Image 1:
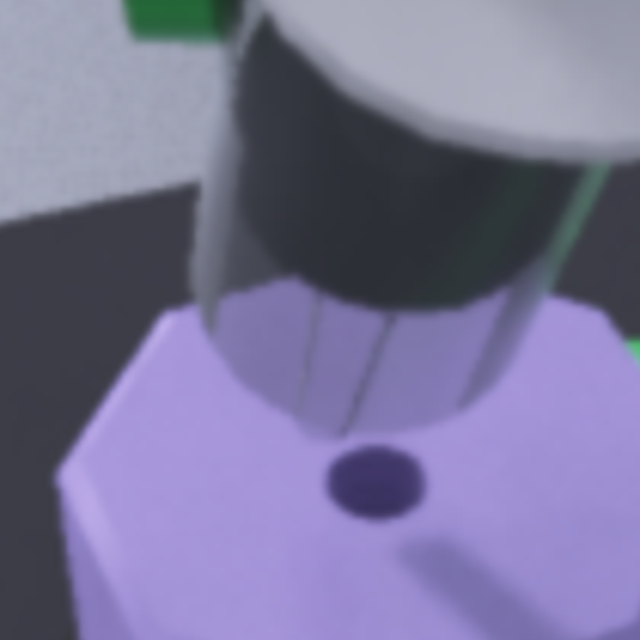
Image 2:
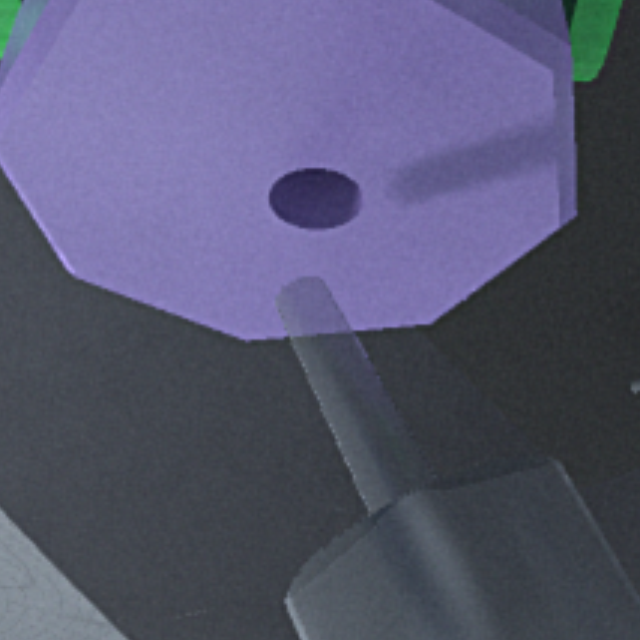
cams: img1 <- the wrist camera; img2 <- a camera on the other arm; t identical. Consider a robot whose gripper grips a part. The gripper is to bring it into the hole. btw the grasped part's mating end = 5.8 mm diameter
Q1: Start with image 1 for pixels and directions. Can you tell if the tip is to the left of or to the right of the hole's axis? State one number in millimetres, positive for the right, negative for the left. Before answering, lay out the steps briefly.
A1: Tip at (324, 414), hole at (376, 482)
Gap along the axis ≈ 7.1 mm
Pushed straight in, it lands at (324, 479)
Its miss has a component of 52.1 px to the left
Scale that way ≈ 12.86 px/mm
Offset = 52.1 / 12.86 = 4.1 mm
Answer: -4.1

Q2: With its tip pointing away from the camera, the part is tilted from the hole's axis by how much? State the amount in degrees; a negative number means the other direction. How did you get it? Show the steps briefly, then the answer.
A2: If it were straight, the part would be seen about 46° from end-on
It's seen about 23° from end-on
Its rear end leans 46 - 23 = 23° nearer to the camera, so its tip points further from the camera
Answer: 23

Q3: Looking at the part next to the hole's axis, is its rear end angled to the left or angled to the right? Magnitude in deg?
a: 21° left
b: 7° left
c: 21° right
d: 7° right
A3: d
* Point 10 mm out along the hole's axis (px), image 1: (378, 389)
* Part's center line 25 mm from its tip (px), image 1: (365, 271)
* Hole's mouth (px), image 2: (315, 200)
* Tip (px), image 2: (300, 294)
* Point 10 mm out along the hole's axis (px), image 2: (312, 296)
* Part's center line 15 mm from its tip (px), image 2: (374, 439)
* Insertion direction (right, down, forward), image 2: [0.03, -0.81, 0.58]
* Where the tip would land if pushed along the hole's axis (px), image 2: (303, 228)
